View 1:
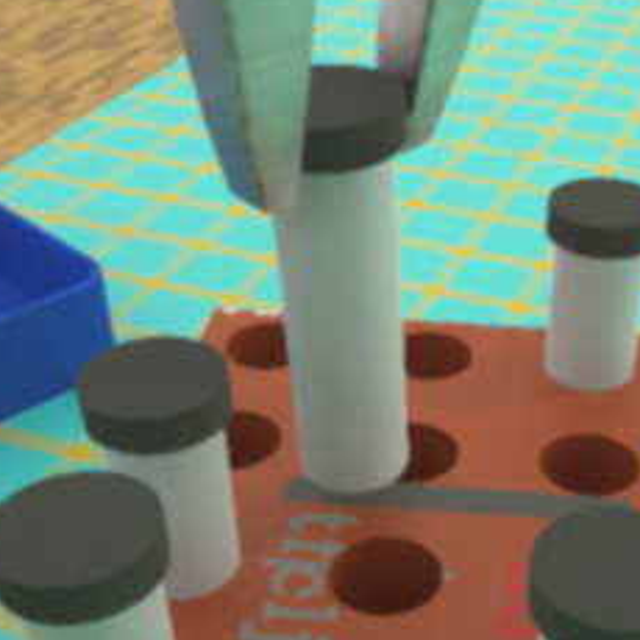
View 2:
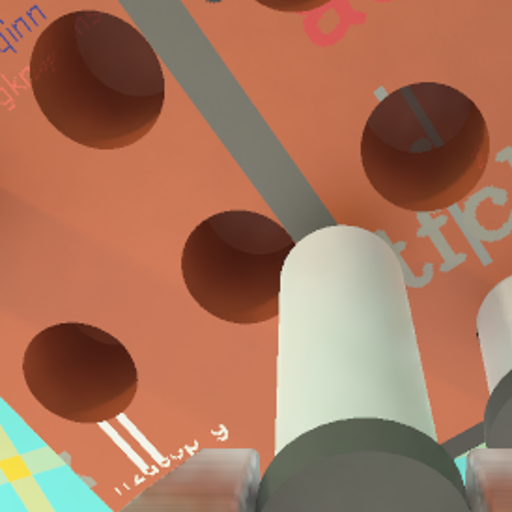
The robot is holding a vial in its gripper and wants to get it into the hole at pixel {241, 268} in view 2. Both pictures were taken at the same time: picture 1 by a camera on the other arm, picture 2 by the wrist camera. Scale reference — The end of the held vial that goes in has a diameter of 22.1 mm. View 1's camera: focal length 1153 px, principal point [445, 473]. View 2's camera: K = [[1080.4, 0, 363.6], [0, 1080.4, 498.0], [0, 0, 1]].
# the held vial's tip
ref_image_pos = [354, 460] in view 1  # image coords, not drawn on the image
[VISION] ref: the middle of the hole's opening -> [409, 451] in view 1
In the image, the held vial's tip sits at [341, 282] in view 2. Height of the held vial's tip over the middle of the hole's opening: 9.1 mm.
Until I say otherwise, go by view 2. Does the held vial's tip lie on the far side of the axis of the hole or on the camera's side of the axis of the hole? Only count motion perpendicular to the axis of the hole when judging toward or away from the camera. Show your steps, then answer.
View 2: tip at [341, 282], hole at [241, 268]
View 1: tip at [354, 460], hole at [409, 451]
Let g be the gap along the axis, d the offset away from view 2's camera, and s the offset to the right in view 2
s ≈ 18.4 mm
In view 2 it looks -2.1 mm out along the axis: 0.4 g + 0.91 d - 0.1 s = -2.1
In view 1 it looks -1.9 mm out along the axis: 0.8 g + 0.46 d - 0.39 s = -1.9
Solving: g = 9.0 mm, d = -4.3 mm
=> camera's side

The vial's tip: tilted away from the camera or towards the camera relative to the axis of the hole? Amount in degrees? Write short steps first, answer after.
Tip at [341, 282]
50 mm back along its center line: [354, 424]
If it were straight, that would be at [335, 426]
The difference has a component of 5.1 px towards the camera
At about 6.08 px/mm, that's 5.1 / 6.08 = 0.8 mm
Its tail end leans asin(0.8 / 50) = 1° that way, so its tip points away from the camera
=> away, 1°

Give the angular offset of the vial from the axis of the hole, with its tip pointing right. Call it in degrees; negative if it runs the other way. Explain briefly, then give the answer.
Tip at [341, 282]
50 mm back along its center line: [354, 424]
If it were straight, that would be at [335, 426]
The difference has a component of 17.3 px right
At about 7.05 px/mm, that's 17.3 / 7.05 = 2.5 mm
Its tail end leans asin(2.5 / 50) = 3° that way, so its tip points left
=> -3
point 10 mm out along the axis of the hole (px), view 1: [408, 415]
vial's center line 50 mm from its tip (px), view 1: [337, 248]
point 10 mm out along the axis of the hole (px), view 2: [236, 291]
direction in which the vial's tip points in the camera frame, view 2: [-0.05, -0.56, 0.82]
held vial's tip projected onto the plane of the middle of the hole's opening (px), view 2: [342, 262]
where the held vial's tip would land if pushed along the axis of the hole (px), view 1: [356, 494]

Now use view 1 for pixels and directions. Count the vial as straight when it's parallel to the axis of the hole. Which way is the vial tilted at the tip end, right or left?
Right

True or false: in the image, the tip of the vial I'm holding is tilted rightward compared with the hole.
True
